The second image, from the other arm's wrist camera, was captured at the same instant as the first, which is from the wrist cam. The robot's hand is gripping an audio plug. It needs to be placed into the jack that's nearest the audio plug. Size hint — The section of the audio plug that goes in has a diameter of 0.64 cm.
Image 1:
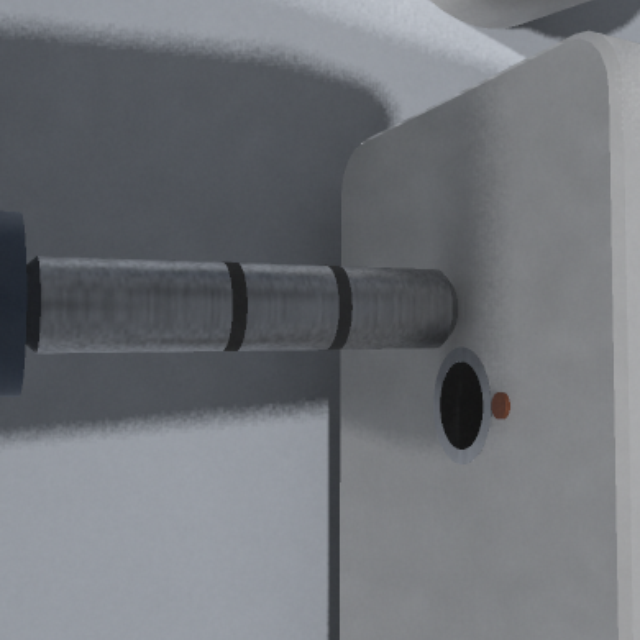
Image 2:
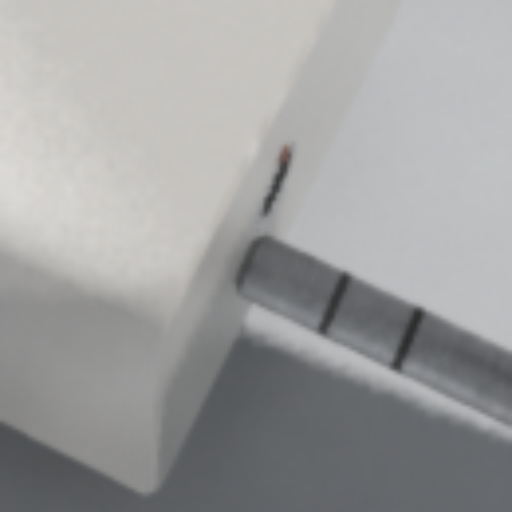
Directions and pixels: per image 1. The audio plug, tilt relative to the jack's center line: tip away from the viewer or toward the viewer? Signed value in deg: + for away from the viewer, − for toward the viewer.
-3
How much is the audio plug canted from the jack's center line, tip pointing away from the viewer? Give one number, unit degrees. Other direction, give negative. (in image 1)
-3
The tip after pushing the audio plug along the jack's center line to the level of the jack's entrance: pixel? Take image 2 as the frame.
(241, 259)
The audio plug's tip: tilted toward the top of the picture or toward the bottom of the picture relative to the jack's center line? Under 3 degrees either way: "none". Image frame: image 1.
none
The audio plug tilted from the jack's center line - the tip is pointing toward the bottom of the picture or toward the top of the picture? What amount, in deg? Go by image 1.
1 degree up
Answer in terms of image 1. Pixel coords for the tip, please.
(446, 309)
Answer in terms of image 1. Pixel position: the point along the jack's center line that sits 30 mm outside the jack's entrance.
(28, 416)
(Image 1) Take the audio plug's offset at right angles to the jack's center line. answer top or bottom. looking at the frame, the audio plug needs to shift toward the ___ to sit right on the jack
bottom
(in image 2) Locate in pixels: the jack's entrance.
(276, 185)
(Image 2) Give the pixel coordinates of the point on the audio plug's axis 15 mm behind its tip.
(387, 329)
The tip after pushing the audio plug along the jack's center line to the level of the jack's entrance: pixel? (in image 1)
(449, 309)
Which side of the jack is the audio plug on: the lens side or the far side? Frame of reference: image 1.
the far side
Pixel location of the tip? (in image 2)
(244, 260)
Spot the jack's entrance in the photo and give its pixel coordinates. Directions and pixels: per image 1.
(461, 405)
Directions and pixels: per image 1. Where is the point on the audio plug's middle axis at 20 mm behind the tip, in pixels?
(184, 306)
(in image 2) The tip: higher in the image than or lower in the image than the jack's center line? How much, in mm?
7.8 mm lower
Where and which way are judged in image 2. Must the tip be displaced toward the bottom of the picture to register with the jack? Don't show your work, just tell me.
no
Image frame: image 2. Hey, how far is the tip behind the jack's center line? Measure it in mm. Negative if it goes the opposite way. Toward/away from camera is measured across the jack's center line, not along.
-1.8
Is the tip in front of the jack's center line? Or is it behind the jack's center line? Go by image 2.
in front
